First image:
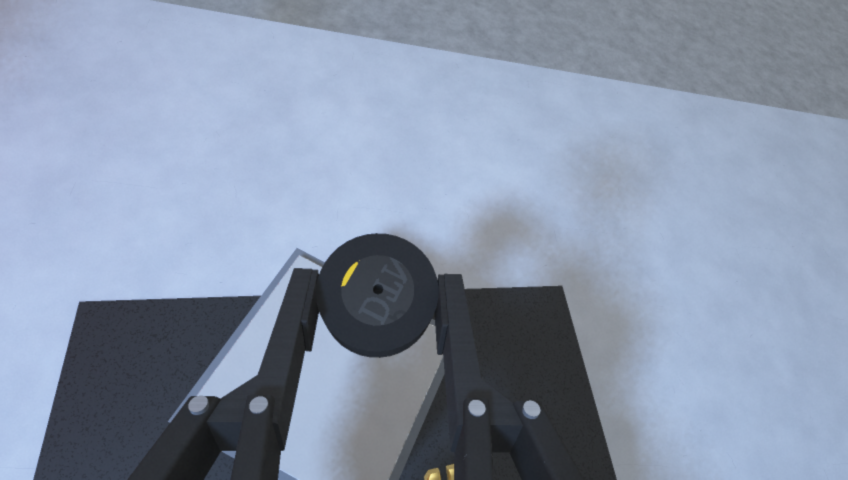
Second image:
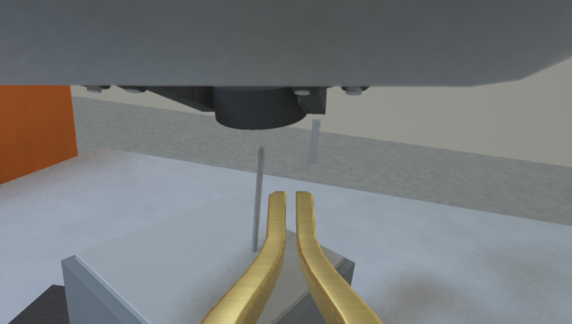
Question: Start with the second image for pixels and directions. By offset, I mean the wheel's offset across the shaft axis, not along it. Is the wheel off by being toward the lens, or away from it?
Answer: Away from the lens, 1.5 mm.
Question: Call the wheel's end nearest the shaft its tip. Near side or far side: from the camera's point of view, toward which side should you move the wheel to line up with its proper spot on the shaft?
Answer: Near side
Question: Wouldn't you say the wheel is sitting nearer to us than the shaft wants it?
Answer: No
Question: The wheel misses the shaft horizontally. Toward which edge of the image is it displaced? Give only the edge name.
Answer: left
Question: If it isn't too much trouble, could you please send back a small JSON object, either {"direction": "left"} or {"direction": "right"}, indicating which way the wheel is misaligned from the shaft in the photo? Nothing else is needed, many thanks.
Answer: {"direction": "left"}
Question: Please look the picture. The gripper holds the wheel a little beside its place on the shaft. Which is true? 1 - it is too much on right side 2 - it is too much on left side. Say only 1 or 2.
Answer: 2
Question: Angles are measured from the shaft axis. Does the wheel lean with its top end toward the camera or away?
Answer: toward
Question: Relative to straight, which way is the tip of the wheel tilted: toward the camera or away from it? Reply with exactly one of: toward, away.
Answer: away
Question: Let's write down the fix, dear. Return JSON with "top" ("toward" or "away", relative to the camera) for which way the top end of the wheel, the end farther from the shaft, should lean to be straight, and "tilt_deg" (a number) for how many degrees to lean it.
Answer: {"top": "away", "tilt_deg": 5}
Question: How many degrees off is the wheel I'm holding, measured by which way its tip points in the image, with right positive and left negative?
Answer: 8°
